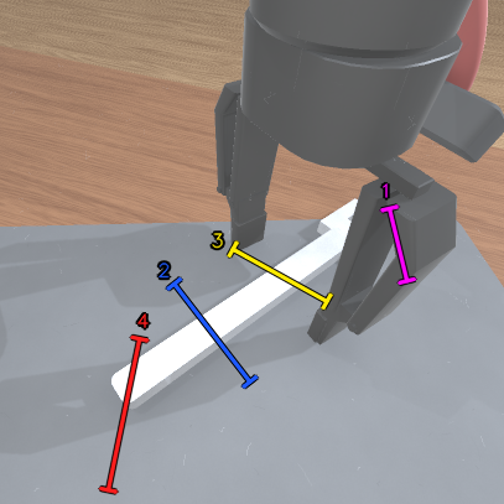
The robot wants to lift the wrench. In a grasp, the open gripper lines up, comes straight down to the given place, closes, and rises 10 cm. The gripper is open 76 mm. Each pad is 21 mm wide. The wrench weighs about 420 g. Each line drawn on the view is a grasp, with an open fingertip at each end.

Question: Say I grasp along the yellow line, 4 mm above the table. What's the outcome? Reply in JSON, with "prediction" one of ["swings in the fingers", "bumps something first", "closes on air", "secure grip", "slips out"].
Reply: {"prediction": "secure grip"}
